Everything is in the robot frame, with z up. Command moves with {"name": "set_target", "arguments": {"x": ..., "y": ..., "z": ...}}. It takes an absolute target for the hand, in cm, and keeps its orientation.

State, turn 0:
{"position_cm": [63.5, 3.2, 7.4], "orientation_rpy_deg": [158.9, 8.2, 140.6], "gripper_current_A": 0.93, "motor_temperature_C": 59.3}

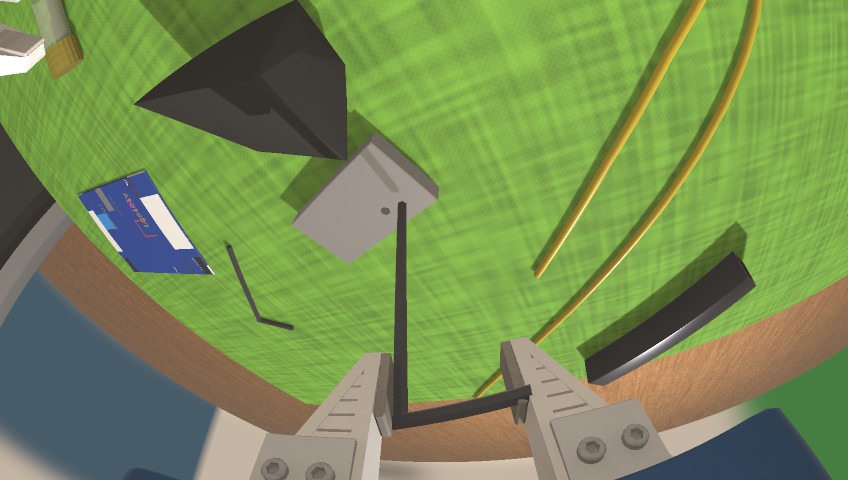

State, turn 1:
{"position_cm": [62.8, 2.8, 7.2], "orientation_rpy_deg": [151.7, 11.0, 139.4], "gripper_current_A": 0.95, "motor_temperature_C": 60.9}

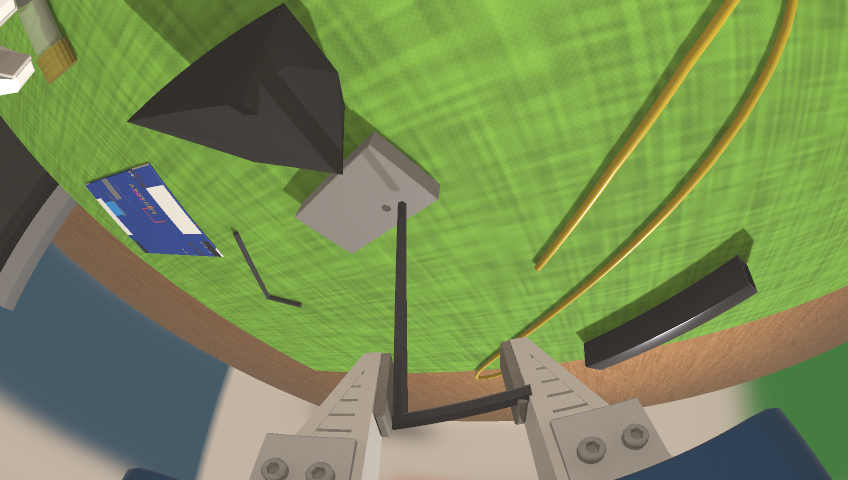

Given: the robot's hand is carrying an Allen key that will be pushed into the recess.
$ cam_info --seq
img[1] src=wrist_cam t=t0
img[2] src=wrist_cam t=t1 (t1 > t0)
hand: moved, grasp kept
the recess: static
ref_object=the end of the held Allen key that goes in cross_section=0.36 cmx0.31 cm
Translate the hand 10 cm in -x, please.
{"name": "set_target", "arguments": {"x": 52.8, "y": 2.8, "z": 7.2}}
